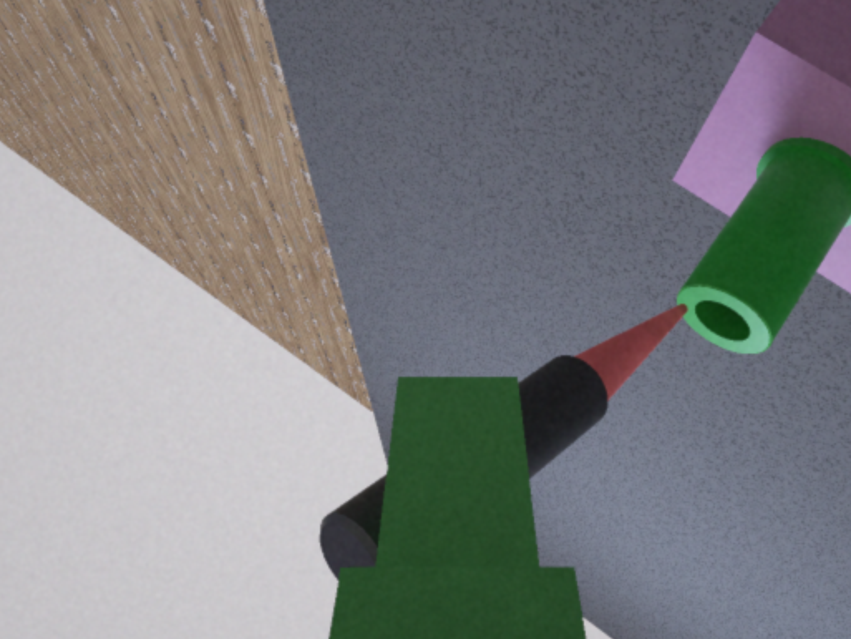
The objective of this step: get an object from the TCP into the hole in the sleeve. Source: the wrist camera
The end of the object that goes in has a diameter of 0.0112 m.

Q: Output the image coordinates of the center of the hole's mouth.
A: x=722, y=321
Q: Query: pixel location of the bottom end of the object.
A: x=683, y=308
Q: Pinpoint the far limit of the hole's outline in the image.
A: x=713, y=332
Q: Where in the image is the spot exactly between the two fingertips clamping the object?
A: x=457, y=477
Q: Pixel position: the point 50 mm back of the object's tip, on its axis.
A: x=550, y=409
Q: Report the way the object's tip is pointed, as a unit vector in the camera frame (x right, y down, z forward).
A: [0.64, -0.37, 0.67]
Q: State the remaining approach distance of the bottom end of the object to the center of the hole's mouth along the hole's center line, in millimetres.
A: 3.3 mm
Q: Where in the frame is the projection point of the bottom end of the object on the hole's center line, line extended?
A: x=714, y=332
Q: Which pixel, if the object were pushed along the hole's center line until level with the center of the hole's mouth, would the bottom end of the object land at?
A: x=690, y=297
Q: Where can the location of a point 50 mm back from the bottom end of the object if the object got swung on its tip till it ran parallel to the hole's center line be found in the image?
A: x=555, y=494
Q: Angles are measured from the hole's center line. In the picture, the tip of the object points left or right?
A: right
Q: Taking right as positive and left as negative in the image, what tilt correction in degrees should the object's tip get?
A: -10°
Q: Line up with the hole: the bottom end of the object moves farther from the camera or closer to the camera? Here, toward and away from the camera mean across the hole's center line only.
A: farther
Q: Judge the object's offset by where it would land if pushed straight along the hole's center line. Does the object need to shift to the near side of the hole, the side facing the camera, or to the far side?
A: far
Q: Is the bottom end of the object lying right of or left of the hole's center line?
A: left
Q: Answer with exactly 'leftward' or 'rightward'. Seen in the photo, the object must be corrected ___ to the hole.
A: rightward
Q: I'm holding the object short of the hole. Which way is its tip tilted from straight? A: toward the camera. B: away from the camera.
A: B
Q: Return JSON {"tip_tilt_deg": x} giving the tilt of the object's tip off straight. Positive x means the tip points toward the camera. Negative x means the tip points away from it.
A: {"tip_tilt_deg": -27}
